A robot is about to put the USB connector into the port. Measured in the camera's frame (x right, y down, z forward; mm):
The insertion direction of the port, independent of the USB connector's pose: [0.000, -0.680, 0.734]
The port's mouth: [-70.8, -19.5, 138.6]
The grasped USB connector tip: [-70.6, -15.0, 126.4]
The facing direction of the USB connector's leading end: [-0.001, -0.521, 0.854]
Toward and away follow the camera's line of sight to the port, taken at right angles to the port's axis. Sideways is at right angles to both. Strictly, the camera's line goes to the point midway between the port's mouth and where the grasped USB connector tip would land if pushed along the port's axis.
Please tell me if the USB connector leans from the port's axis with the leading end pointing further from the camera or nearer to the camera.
Further
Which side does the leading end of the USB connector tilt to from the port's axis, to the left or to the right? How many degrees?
Right, 8°
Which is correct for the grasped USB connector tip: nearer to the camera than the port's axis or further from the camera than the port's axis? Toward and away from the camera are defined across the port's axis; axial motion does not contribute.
Nearer
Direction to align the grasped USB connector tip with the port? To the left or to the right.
Right
